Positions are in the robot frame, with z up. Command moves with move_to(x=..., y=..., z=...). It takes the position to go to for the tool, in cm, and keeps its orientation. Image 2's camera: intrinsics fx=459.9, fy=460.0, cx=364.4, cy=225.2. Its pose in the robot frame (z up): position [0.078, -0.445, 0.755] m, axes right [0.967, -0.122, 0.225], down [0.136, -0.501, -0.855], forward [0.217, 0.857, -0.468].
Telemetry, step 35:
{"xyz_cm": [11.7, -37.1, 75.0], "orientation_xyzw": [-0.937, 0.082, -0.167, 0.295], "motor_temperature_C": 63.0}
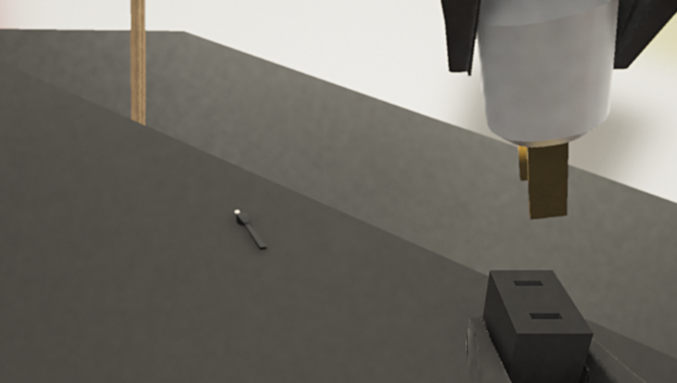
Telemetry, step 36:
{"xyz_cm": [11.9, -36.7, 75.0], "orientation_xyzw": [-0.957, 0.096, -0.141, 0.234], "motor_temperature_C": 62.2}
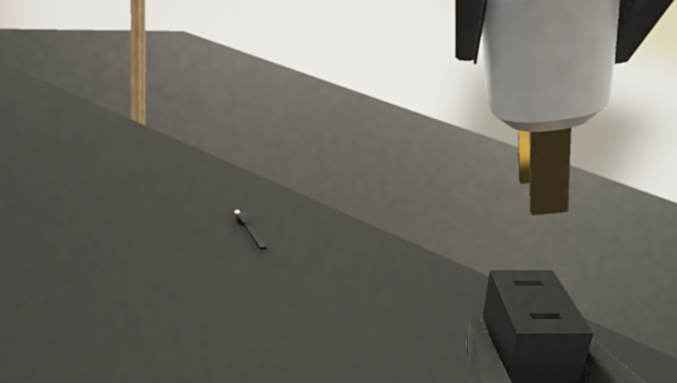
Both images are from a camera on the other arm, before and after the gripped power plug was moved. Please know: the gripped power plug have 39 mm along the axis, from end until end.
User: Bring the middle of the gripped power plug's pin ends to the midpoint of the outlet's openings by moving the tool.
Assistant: move_to(x=13.3, y=-36.2, z=72.2)
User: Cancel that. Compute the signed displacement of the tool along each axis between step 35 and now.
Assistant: [0.2, 0.4, 0.0]
